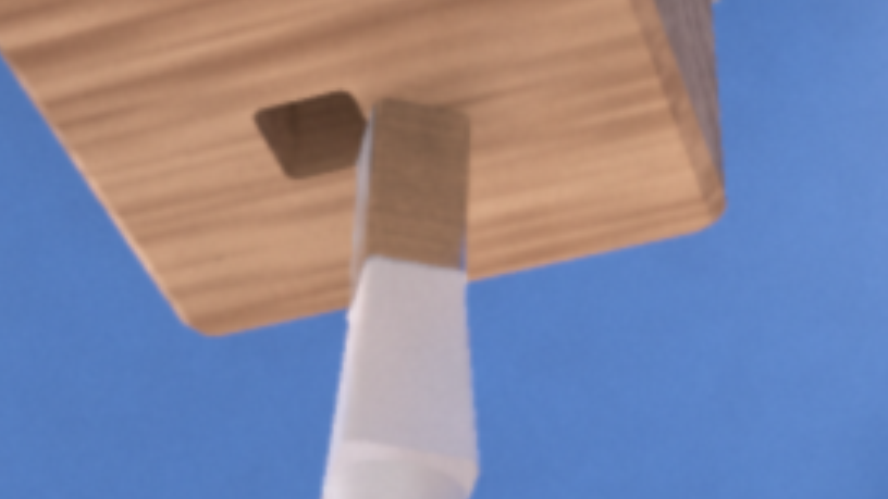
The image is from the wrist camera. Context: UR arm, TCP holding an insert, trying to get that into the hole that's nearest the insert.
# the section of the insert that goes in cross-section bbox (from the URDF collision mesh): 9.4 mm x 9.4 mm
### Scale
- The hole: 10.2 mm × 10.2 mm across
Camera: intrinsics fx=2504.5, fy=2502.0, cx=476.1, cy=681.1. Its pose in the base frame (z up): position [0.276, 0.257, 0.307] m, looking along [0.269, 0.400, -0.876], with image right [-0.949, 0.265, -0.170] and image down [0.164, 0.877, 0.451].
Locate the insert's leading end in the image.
(414, 139)
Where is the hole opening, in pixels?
(318, 135)
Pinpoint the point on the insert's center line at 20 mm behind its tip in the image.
(407, 295)
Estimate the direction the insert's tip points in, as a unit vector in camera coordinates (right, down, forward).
[0.02, -0.83, 0.56]
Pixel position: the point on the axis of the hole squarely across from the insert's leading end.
(318, 146)
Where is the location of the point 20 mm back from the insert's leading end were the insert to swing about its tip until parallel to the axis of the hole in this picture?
(411, 303)
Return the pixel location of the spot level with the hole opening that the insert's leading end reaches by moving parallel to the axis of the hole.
(414, 128)
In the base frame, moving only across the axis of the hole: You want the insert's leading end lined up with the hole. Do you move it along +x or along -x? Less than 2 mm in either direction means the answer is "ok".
+x
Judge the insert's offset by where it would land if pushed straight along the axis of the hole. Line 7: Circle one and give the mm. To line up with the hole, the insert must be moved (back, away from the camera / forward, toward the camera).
Back, away from the camera, 1.5 mm
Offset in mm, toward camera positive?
1.5 mm
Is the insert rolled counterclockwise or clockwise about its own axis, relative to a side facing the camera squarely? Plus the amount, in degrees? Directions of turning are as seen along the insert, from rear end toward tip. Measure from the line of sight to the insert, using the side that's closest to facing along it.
10.5° clockwise
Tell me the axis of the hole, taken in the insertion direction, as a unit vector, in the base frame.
[0.00, -0.55, -0.84]
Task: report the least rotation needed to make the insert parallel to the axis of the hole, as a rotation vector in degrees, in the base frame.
[-4, 0, 0]
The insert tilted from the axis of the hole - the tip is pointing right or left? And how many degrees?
1.3° right
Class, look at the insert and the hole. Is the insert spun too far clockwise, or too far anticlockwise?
clockwise
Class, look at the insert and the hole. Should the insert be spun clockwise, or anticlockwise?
anticlockwise
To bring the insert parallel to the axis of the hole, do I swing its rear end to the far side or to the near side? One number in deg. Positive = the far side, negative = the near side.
3.3
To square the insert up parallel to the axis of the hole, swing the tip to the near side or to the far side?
Near side
